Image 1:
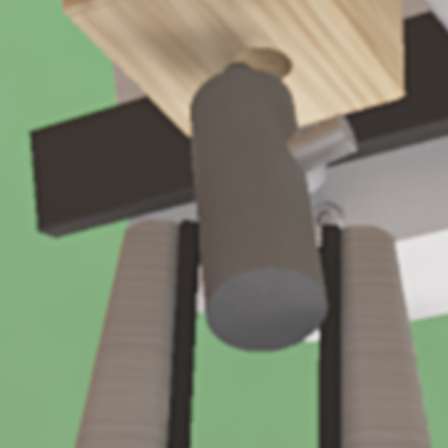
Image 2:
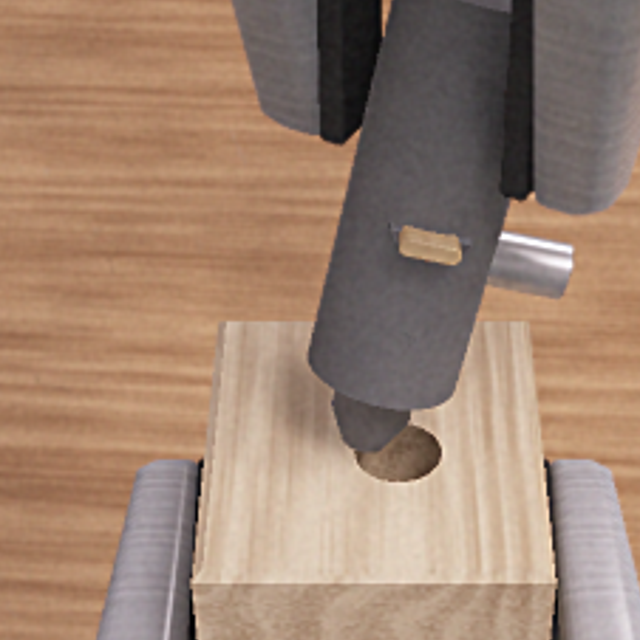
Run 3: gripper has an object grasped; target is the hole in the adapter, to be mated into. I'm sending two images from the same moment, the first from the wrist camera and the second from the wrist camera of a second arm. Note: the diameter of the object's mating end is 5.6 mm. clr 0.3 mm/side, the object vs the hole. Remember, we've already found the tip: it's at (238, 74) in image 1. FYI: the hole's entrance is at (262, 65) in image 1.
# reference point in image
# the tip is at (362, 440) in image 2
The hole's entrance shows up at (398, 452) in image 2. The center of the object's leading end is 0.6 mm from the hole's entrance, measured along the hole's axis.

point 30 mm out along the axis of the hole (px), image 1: (255, 334)
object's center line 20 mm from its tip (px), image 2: (432, 180)
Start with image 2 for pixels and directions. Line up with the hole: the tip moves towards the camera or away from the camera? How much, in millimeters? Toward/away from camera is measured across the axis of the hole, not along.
0.5 mm towards
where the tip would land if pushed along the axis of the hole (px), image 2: (362, 447)
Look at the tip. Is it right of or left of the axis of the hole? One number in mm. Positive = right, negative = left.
-2.5
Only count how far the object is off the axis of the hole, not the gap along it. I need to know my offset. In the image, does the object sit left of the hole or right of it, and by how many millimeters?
Left of it, 2.5 mm
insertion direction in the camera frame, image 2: [0.00, 0.71, 0.70]
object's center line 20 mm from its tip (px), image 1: (253, 208)
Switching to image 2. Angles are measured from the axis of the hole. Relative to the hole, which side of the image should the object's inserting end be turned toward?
Right
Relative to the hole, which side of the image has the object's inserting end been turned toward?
Left
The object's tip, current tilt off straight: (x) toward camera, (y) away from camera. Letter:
x
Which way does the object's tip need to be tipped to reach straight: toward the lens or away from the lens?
Away from the lens, by 12°.
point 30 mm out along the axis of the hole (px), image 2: (403, 75)
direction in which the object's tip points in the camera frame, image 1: [-0.09, -0.71, 0.70]
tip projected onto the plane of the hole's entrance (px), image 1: (238, 69)
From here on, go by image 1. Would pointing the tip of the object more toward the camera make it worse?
No
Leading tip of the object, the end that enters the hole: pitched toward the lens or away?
Away
